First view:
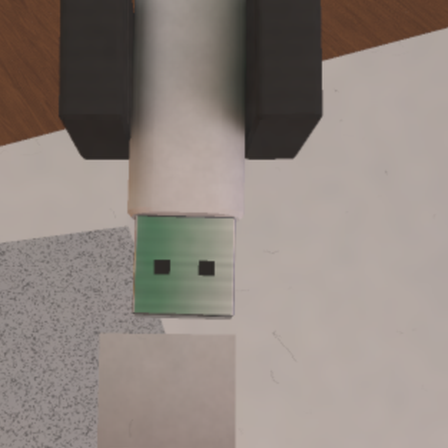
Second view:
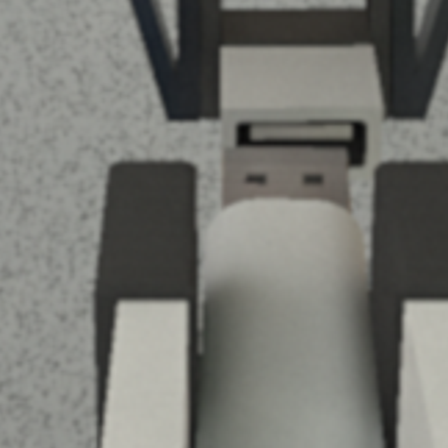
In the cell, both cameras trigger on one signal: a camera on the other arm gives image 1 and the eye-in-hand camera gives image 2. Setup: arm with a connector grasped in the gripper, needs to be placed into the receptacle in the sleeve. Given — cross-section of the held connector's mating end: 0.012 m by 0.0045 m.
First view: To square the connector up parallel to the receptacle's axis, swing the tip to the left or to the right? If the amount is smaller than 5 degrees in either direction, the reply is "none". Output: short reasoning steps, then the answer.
Tip at (183, 317)
30 mm back along its center line: (188, 76)
If it were straight, that would be at (185, 74)
The difference has a component of 3.7 px to the right
At about 8.07 px/mm, that's 3.7 / 8.07 = 0.5 mm
Its back end leans asin(0.5 / 30) = 1° that way, so its tip points to the left
So: none

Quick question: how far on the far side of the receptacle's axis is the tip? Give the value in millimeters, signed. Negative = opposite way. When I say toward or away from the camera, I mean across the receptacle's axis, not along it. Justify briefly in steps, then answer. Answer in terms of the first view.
The first view: tip at (183, 317), receptacle at (167, 334)
The second view: tip at (283, 166), receptacle at (301, 144)
Let g be the gap along the axis, d the offset away from the first view's camera, and s the offset to the right in the first view
s ≈ 1.8 mm
In the first view it looks 2.1 mm out along the axis: 1.0 g - 0.02 d = 2.1
In the second view it looks 2.0 mm out along the axis: 0.5 g + 0.86 d - 0.07 s = 2.0
Solving: g = 2.1 mm, d = 1.2 mm
So: 1.2

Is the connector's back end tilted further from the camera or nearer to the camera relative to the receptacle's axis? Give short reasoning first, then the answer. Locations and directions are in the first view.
Tip at (183, 317)
30 mm back along its center line: (188, 76)
If it were straight, that would be at (185, 74)
The difference has a component of 2.5 px further from the camera
At about 2.28 px/mm, that's 2.5 / 2.28 = 1.1 mm
Its back end leans asin(1.1 / 30) = 2° that way, so its tip points nearer to the camera
So: Further
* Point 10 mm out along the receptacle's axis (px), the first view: (168, 250)
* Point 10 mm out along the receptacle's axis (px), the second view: (305, 199)
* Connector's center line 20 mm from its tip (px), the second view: (285, 294)
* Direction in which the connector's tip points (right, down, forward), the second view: [0.03, -0.44, 0.90]
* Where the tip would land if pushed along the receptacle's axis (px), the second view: (282, 155)
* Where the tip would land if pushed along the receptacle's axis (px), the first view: (182, 335)
